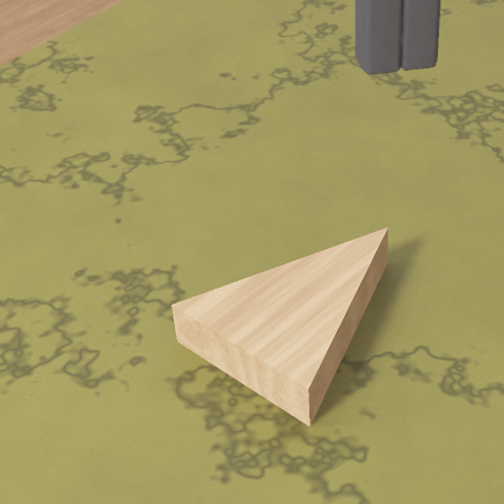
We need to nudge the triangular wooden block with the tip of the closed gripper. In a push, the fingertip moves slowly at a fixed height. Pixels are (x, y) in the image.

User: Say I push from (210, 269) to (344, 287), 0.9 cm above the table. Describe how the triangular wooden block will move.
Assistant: It slides, and turns clockwise by about 25° (seen from above).
